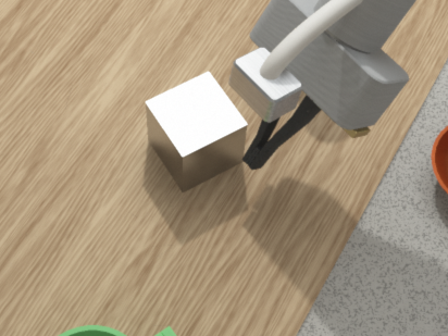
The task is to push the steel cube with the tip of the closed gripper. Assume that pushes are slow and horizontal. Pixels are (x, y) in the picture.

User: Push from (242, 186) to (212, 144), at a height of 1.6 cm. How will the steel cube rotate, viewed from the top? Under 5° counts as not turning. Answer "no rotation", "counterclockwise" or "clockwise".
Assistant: counterclockwise
